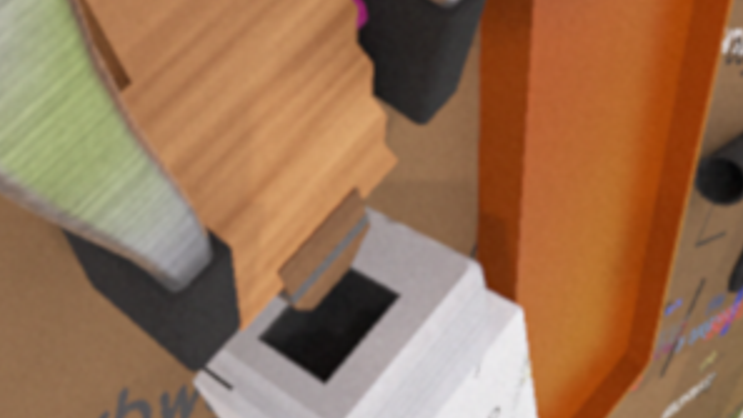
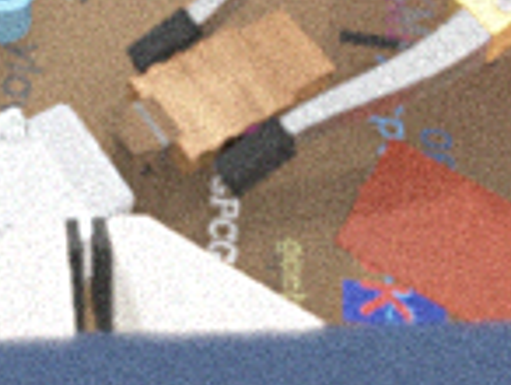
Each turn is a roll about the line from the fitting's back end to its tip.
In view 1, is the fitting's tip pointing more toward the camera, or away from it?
Away
